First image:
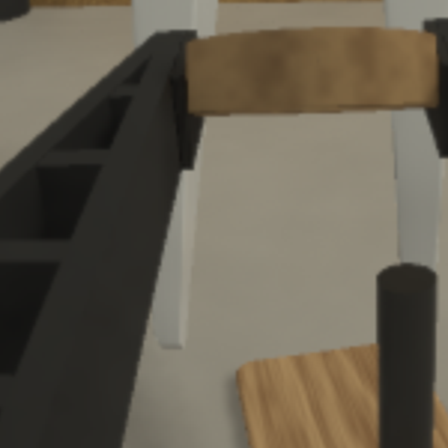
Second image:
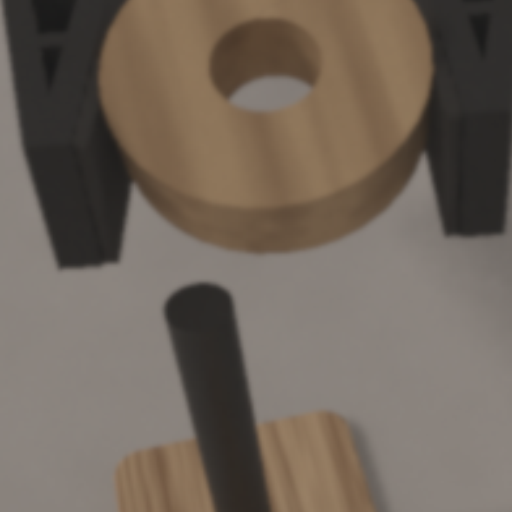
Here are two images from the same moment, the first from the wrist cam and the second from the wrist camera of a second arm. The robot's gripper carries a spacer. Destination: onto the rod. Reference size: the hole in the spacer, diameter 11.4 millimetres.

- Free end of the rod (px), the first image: [406, 277]
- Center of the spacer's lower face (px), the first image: [313, 111]
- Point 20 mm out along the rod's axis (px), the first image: [406, 150]
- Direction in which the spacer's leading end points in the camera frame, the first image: [0.03, 1.00, -0.08]
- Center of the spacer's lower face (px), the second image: [274, 119]
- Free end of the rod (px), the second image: [198, 306]
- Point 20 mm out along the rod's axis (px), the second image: [170, 178]
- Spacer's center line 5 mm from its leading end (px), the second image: [269, 90]
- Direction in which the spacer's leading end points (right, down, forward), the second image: [0.02, 0.36, 0.93]
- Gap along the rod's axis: 26.3 mm
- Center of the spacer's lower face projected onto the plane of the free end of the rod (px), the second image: [296, 296]
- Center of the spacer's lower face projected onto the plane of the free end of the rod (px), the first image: [321, 283]
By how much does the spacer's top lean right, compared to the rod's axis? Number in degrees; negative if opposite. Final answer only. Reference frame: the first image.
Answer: 0
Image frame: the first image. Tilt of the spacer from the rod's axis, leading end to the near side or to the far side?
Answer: Near side
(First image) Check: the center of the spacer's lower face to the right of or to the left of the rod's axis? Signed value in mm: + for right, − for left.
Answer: -12.4
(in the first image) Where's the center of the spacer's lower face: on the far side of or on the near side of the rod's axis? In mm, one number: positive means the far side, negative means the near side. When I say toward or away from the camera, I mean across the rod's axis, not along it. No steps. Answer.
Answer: -1.0
